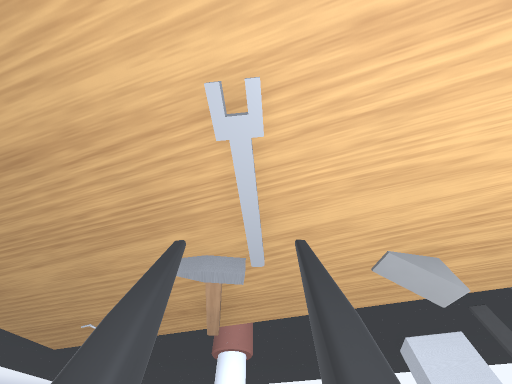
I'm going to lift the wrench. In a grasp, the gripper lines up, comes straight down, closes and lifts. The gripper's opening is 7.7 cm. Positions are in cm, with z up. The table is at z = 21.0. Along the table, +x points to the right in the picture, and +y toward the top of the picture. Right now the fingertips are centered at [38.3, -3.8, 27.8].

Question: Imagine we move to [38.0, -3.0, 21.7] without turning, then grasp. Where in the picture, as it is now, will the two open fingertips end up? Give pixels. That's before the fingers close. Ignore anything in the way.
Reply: [199, 186] and [280, 186]

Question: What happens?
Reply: It's held firmly, and lifts cleanly.
